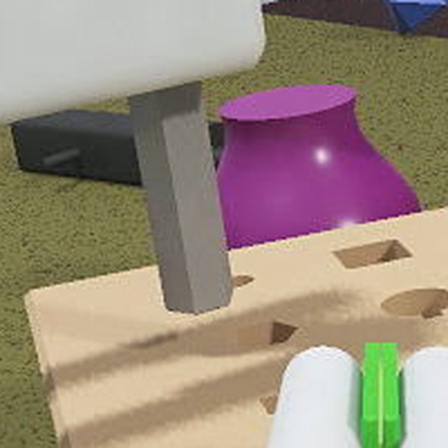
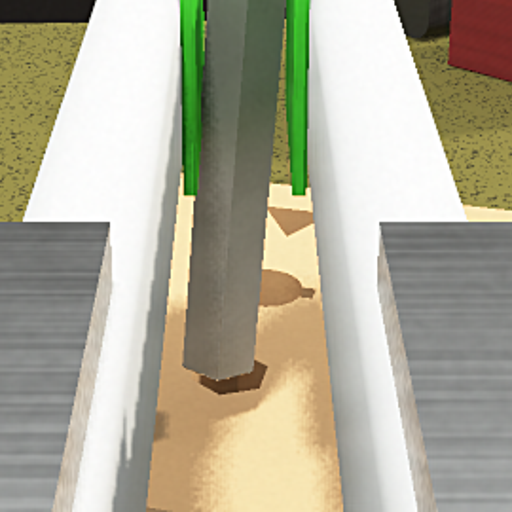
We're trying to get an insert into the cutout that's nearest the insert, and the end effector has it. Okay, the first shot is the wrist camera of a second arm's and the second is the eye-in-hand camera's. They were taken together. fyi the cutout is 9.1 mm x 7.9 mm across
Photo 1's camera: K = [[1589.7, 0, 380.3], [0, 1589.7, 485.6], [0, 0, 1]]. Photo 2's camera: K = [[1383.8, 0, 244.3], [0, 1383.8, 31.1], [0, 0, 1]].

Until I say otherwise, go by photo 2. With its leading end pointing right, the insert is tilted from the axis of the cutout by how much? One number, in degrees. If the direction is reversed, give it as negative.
-3
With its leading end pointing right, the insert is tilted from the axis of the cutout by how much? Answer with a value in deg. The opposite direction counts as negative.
-3
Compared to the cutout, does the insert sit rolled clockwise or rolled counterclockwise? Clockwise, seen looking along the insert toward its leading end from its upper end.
counterclockwise
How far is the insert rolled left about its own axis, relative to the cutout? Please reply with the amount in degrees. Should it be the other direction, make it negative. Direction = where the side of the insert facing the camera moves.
-13
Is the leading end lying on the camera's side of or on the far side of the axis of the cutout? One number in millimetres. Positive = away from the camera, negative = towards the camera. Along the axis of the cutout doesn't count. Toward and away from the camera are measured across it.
-6.2
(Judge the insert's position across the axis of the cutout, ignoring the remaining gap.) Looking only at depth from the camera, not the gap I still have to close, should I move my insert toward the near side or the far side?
Toward the far side.
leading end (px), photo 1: (200, 302)
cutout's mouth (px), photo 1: (260, 335)
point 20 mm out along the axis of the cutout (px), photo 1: (233, 169)
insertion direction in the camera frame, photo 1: [0.12, 0.89, 0.44]
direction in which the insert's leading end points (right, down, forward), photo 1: [0.10, 0.87, 0.48]
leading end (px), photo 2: (217, 360)
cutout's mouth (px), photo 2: (229, 372)
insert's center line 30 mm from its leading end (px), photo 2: (238, 101)
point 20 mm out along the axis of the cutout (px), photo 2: (232, 212)
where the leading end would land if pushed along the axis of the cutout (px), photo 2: (217, 404)
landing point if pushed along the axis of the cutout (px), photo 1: (208, 346)
